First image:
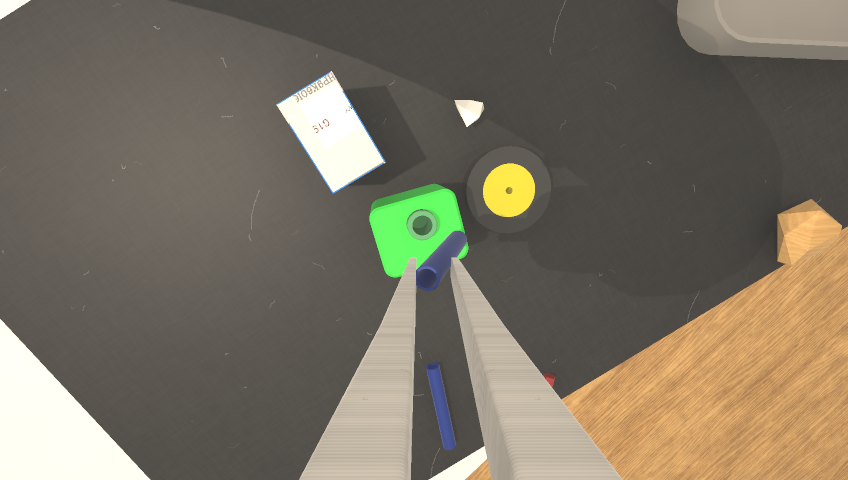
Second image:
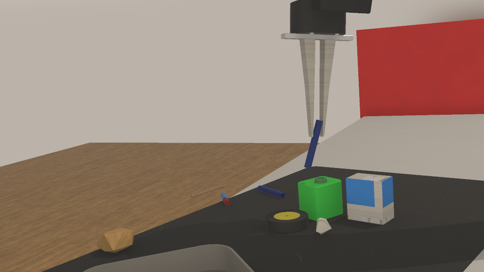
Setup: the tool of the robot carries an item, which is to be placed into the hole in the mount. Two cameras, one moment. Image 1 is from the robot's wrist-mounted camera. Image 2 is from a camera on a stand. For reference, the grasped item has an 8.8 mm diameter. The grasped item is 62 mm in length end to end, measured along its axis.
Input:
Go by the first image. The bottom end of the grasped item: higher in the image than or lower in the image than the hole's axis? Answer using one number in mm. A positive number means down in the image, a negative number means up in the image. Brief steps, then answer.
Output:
Leading end at [457, 239], hole at [422, 225]
Gap along the axis ≈ 14.9 mm
Pushed straight in, it lands at [452, 233]
Its miss has a component of 8.7 px down in the image
Scale that way ≈ 1.95 px/mm
Offset = 8.7 / 1.95 = 4.5 mm
Answer: 4.5
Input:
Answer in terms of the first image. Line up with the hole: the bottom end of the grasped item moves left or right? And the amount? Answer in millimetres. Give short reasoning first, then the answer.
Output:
Leading end at [457, 239], hole at [422, 225]
Gap along the axis ≈ 14.9 mm
Pushed straight in, it lands at [452, 233]
Its miss has a component of 30.0 px right
Scale that way ≈ 1.96 px/mm
Offset = 30.0 / 1.96 = 15.3 mm
Answer: 15.3 mm left
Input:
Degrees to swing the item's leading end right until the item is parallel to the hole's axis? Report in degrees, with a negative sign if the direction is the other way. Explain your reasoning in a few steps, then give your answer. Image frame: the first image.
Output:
Leading end at [457, 239]
50 mm back along its center line: [434, 268]
If it were straight, that would be at [484, 267]
The difference has a component of 48.5 px left
At about 2.79 px/mm, that's 48.5 / 2.79 = 17.4 mm
Its rear end leans asin(17.4 / 50) = 20° that way, so its leading end points right
Answer: -20
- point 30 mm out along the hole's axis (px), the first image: [429, 237]
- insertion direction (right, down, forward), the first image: [-0.10, -0.19, 0.98]
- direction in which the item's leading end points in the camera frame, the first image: [0.25, -0.20, 0.95]
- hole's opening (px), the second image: [320, 178]
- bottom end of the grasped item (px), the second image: [307, 167]
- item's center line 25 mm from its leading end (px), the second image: [312, 148]
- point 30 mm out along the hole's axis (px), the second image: [319, 154]
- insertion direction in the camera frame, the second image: [0.08, 0.98, 0.15]
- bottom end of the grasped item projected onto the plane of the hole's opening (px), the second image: [308, 179]
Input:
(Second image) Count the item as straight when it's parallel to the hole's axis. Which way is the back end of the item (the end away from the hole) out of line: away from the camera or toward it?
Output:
Away from the camera
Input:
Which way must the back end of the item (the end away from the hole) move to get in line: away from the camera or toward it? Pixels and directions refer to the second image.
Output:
Toward it
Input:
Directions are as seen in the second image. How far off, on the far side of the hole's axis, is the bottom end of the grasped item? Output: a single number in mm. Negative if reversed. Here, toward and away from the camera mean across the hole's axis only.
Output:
-2.7
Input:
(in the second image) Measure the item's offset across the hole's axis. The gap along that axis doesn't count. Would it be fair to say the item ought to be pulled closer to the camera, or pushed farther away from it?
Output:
pushed
